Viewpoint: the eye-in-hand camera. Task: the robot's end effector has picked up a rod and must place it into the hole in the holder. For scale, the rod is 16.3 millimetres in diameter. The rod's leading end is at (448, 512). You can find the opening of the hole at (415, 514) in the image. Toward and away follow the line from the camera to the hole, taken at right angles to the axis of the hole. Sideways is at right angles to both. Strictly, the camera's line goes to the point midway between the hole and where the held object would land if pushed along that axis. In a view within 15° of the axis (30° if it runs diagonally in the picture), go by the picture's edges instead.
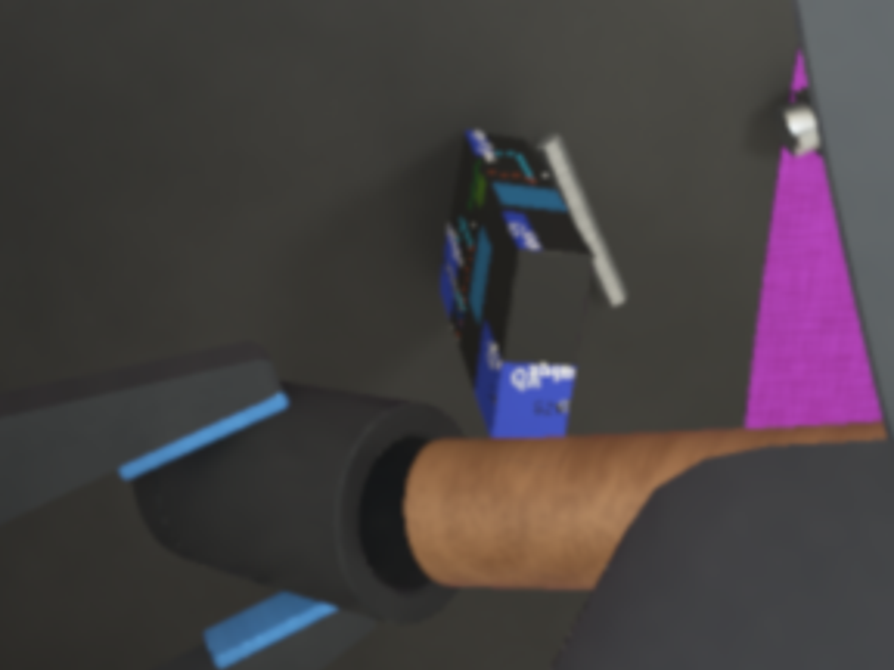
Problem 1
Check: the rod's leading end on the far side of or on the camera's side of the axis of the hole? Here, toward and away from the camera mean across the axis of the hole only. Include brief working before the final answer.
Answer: Tip at (448, 512), hole at (415, 514)
Gap along the axis ≈ 10.1 mm
Pushed straight in, it lands at (386, 499)
Its miss has a component of 30.2 px towards the camera
Scale that way ≈ 5.59 px/mm
Offset = 30.2 / 5.59 = 5.4 mm
Answer: camera's side
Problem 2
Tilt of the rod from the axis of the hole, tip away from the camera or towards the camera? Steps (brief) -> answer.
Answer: If it were straight, the rod would be seen about 49° from end-on
It's seen about 54° from end-on
Its back end leans 54 - 49 = 5° away from the camera, so its tip points towards the camera
Answer: towards
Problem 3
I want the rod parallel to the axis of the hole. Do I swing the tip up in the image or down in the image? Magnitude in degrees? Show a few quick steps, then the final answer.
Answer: Tip at (448, 512)
20 mm back along its center line: (598, 512)
If it were straight, that would be at (589, 538)
The difference has a component of 27.6 px up in the image
At about 9.46 px/mm, that's 27.6 / 9.46 = 2.9 mm
Its back end leans asin(2.9 / 20) = 8° that way, so its tip points down in the image
Answer: up, 8°
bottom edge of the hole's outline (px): (405, 591)
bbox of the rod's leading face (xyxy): [405, 439, 487, 585]
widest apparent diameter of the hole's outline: 155 px
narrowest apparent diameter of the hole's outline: 101 px
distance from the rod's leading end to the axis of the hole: 5.5 mm
